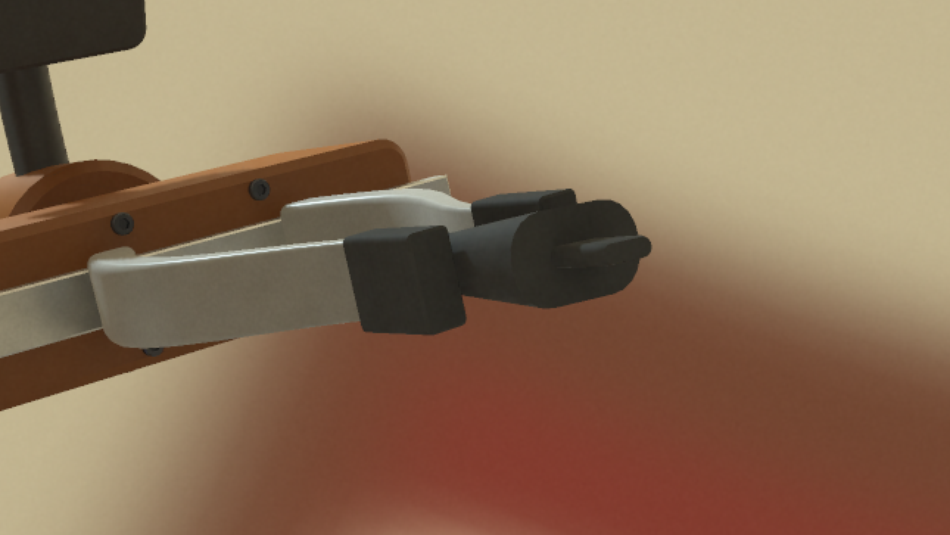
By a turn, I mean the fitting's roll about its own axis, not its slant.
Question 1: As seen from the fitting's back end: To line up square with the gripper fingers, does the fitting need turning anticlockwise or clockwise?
Clockwise
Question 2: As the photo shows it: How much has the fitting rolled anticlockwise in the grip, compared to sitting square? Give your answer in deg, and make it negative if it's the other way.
-4
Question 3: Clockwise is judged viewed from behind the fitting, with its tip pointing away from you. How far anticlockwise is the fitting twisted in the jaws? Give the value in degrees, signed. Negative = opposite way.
4
